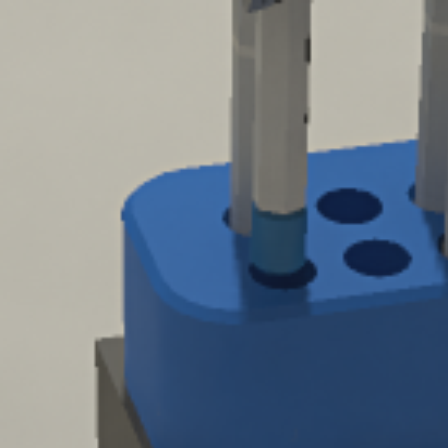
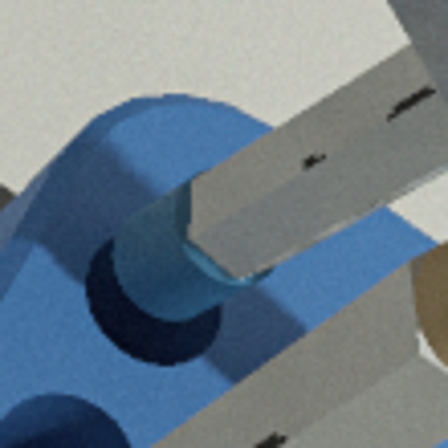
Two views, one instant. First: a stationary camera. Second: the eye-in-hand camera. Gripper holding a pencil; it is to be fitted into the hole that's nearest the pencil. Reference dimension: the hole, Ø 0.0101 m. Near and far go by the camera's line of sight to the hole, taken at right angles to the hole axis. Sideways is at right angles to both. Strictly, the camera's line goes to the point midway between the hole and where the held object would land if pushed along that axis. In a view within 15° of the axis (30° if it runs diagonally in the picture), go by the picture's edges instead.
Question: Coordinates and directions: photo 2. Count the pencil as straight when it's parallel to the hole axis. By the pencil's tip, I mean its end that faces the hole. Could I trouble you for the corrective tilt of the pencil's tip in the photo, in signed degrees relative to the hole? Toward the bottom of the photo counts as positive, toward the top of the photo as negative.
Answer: +6°

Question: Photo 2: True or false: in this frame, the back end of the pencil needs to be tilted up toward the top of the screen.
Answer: True
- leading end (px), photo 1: [278, 265]
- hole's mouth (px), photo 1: [283, 270]
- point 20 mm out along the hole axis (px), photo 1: [285, 153]
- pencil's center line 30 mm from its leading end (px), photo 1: [282, 76]
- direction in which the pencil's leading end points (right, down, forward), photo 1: [-0.05, 0.79, 0.61]
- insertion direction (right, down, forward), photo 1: [-0.06, 0.73, 0.68]
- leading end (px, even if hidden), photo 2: [159, 268]
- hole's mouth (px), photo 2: [155, 297]
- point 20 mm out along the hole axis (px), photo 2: [293, 181]
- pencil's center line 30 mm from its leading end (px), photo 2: [413, 118]
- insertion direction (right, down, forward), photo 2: [-0.61, 0.36, 0.71]
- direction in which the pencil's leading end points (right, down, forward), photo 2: [-0.67, 0.29, 0.69]
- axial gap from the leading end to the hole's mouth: 1.7 mm
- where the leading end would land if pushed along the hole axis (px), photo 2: [149, 277]
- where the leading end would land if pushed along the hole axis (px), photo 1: [277, 275]
